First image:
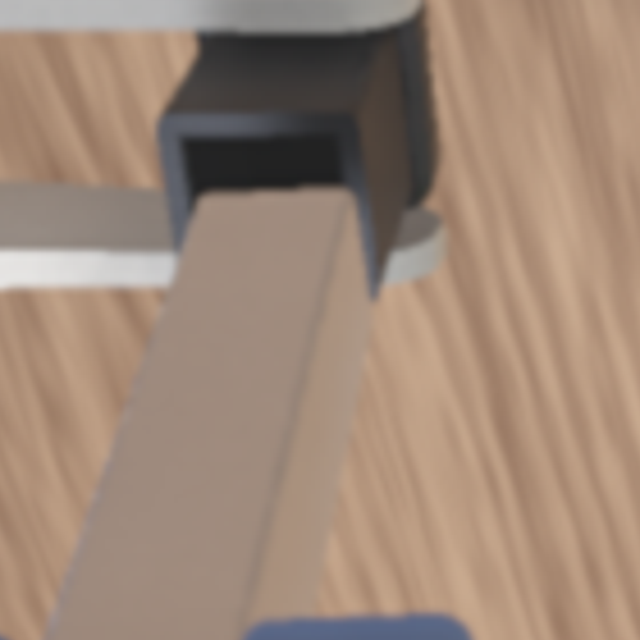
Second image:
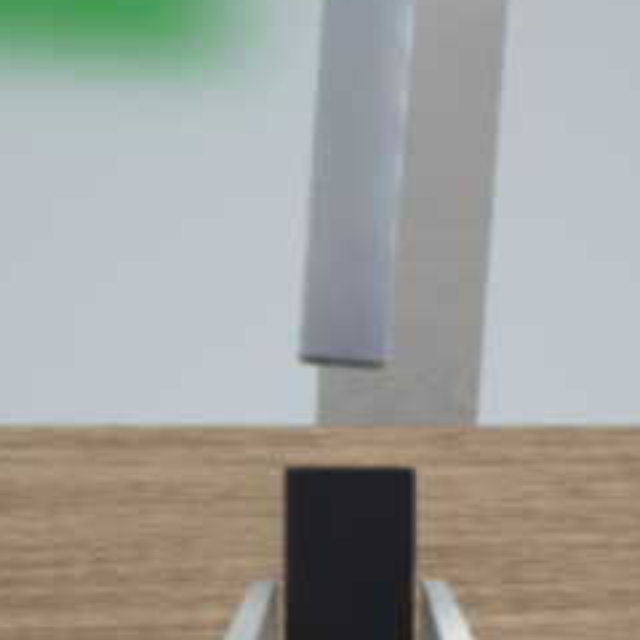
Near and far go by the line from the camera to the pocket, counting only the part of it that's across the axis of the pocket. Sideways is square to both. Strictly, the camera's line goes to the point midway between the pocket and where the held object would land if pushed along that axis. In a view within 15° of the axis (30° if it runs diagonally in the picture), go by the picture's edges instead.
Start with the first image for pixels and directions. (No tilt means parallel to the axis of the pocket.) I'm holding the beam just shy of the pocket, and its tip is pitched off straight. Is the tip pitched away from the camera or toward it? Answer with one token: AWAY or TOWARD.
TOWARD

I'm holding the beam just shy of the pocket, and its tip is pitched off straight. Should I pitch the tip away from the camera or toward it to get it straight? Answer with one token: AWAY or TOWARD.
AWAY

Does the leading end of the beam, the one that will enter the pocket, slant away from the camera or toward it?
toward

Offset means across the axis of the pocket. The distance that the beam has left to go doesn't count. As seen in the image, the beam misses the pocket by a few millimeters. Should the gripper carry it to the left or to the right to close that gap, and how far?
To the left, 2.4 mm

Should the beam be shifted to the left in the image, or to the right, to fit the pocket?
It should be shifted to the left.

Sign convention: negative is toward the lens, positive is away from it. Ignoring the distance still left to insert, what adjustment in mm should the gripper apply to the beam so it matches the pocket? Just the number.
2.3

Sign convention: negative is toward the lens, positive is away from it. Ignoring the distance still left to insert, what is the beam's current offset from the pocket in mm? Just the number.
-2.3

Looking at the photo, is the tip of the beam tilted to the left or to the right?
To the left.

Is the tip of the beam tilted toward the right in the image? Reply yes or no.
no
